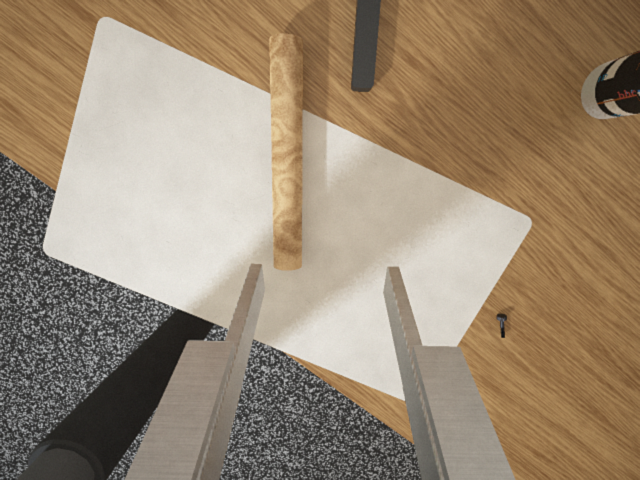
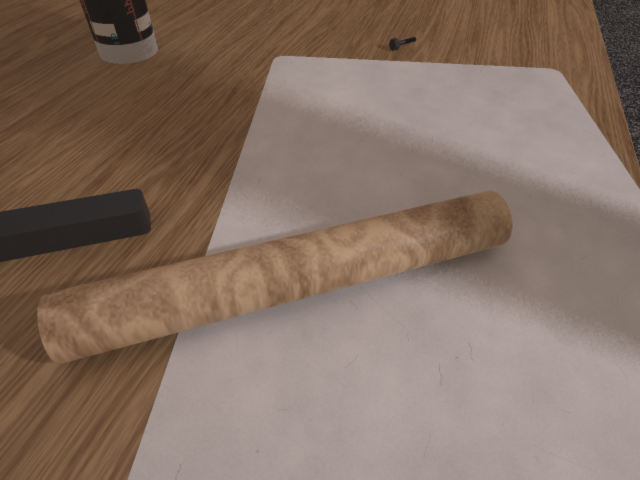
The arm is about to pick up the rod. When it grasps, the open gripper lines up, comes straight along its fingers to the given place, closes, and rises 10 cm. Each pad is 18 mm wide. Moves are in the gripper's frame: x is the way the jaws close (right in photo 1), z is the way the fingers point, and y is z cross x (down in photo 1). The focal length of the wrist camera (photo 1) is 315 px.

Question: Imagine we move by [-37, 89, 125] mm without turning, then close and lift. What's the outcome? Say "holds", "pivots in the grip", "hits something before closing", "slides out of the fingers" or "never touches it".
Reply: holds

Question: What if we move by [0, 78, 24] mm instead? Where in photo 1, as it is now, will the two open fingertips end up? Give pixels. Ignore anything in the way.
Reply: [280, 340] and [366, 342]

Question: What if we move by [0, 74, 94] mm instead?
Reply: [289, 272] and [358, 273]

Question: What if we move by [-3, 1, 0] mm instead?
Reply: [257, 279] and [378, 281]

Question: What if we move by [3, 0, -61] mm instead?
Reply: [240, 395] and [420, 400]

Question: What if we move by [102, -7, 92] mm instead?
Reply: [425, 190] and [509, 191]

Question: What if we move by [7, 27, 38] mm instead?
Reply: [289, 271] and [382, 273]

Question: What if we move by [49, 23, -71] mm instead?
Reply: [374, 462] and [549, 467]

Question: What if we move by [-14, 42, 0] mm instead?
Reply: [246, 333] and [351, 335]
